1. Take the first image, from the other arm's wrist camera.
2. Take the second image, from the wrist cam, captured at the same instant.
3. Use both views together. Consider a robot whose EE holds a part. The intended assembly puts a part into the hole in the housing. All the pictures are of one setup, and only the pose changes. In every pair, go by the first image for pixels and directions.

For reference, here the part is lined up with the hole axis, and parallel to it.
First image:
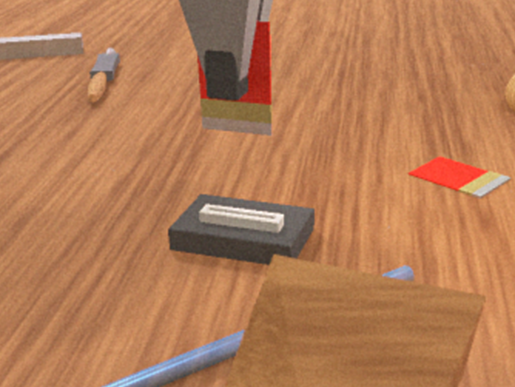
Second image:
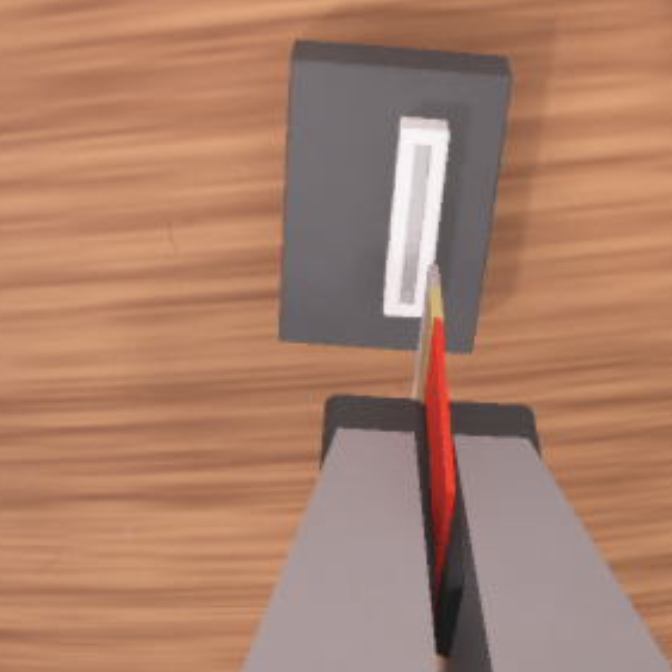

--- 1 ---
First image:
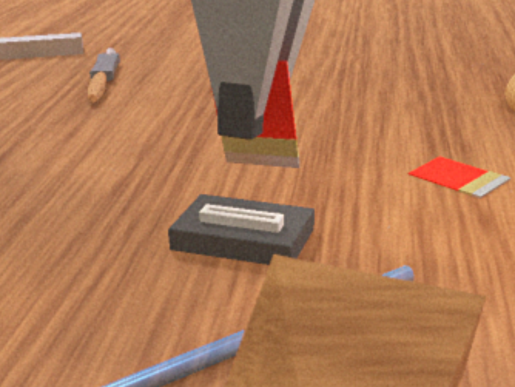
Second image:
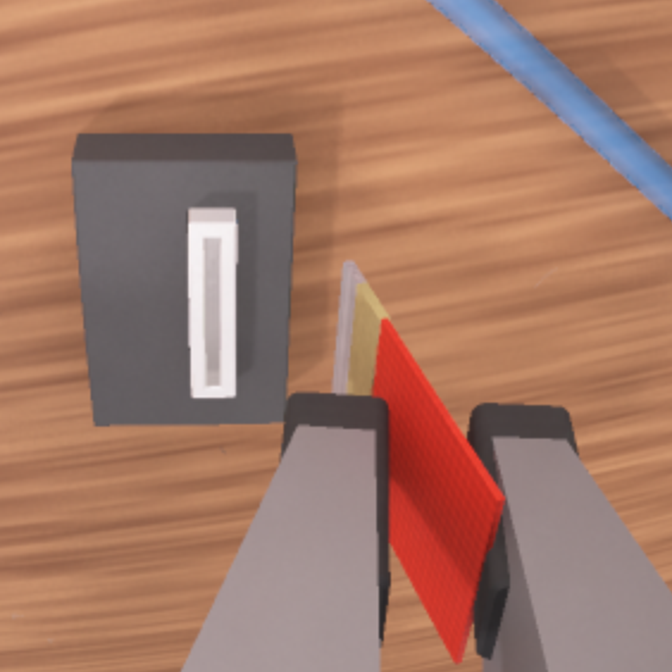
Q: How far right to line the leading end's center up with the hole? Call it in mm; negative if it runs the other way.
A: -7.7

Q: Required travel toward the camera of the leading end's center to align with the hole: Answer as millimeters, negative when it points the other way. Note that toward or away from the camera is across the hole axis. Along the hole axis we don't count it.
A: -17.2

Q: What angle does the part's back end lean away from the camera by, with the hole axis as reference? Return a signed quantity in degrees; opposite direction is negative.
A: -12

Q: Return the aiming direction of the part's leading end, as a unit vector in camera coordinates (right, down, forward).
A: [0.11, 0.68, 0.72]

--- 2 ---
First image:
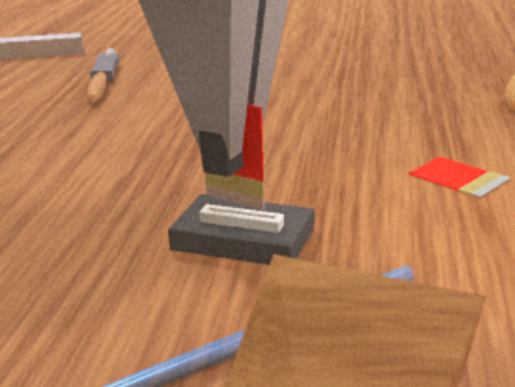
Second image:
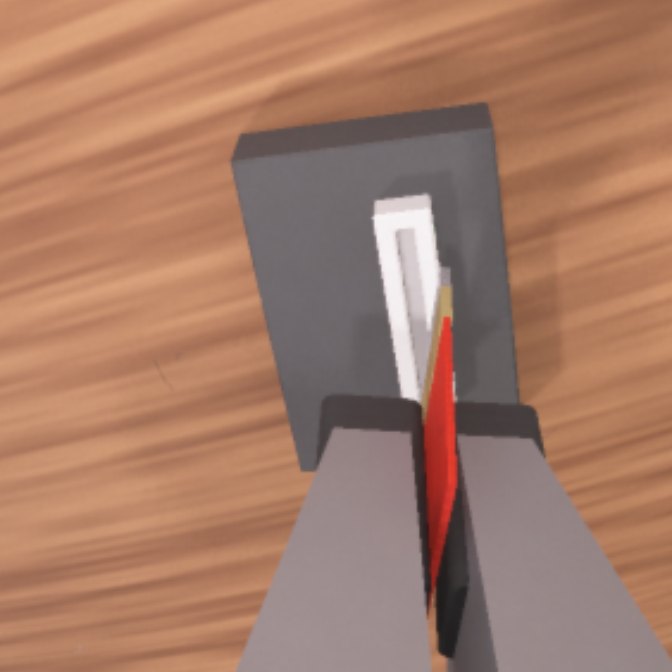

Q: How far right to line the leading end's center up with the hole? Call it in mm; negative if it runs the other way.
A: 2.0

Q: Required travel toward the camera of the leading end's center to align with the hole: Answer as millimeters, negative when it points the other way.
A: -0.2

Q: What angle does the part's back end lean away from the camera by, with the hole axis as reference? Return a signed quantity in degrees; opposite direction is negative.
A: 2

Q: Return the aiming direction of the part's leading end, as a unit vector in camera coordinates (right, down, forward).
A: [0.00, 0.84, 0.54]

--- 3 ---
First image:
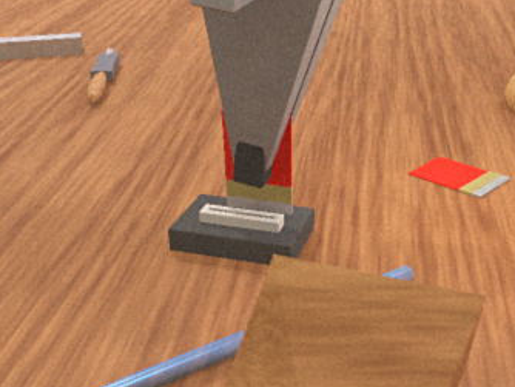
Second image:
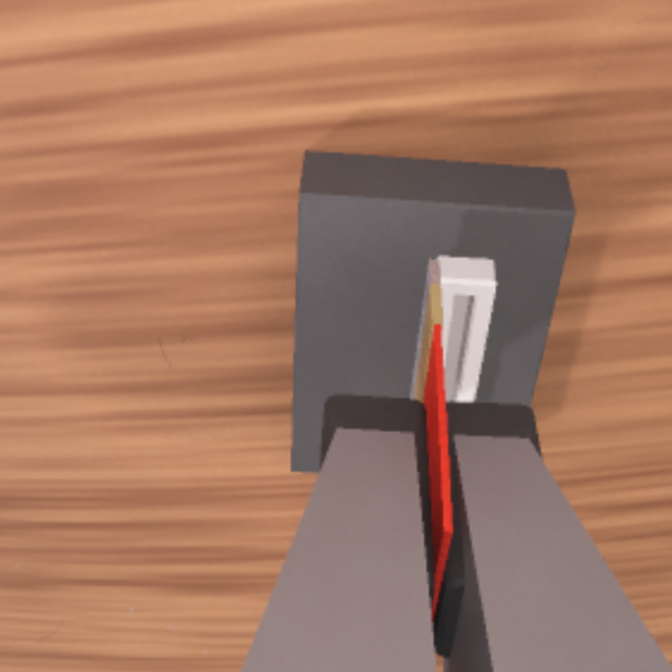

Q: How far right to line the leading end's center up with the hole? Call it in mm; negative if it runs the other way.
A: -6.5

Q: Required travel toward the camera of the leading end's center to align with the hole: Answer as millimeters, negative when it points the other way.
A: 1.7

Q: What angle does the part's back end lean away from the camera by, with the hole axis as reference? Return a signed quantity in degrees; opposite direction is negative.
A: 0

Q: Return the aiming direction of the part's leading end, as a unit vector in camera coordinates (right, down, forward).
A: [0.01, 0.82, 0.57]
